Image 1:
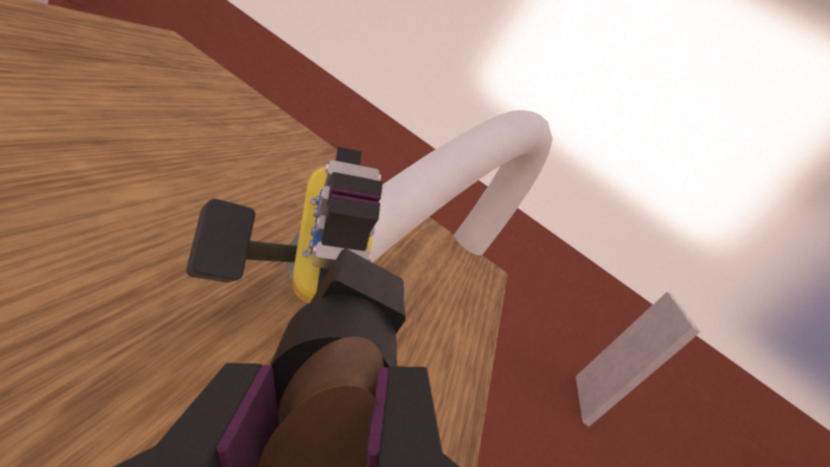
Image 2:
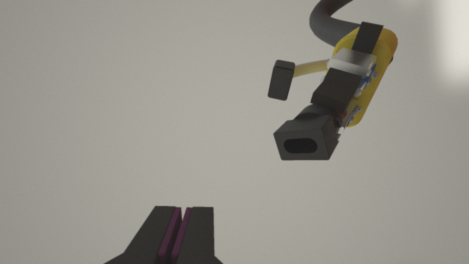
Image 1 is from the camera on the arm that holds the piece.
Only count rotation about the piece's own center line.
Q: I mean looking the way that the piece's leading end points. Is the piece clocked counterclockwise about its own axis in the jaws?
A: No

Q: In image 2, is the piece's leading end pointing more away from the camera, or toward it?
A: Toward
